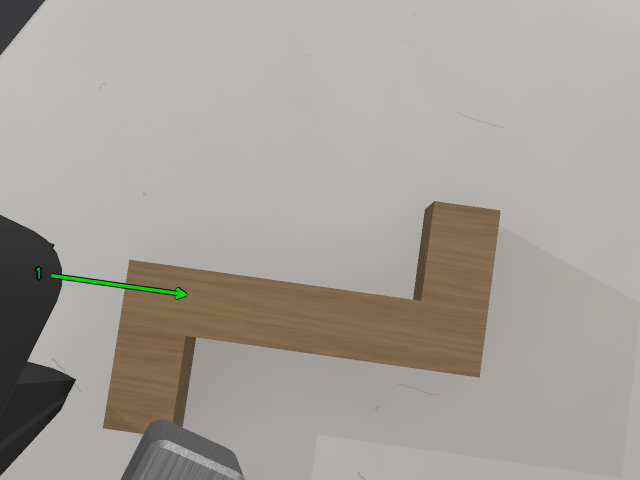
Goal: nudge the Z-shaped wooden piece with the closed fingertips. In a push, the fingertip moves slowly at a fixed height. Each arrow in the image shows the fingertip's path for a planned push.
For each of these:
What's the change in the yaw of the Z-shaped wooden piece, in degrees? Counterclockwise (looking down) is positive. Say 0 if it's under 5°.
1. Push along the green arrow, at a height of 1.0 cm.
0
